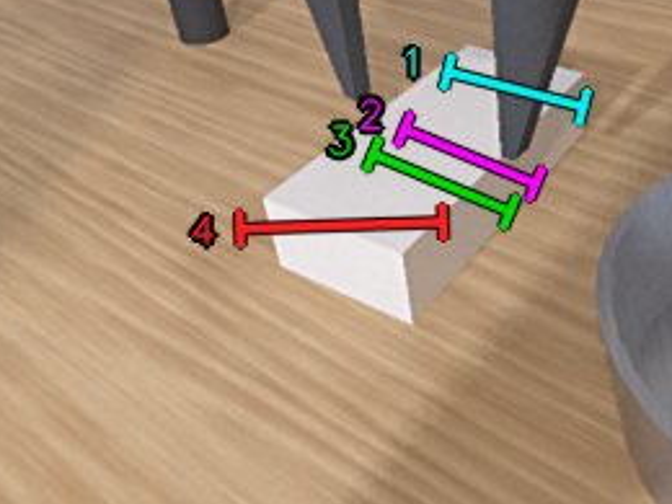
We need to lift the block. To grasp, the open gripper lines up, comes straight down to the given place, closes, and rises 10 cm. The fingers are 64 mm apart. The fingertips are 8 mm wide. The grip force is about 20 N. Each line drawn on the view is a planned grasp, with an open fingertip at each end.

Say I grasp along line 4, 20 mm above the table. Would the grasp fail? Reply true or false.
true
